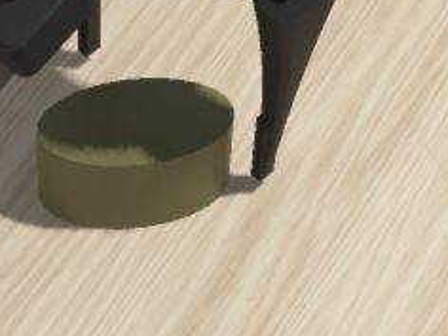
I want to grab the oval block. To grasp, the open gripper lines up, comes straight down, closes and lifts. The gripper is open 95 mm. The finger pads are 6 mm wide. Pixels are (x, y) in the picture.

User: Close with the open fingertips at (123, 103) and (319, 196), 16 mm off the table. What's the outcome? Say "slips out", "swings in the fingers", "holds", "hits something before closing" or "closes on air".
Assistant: slips out
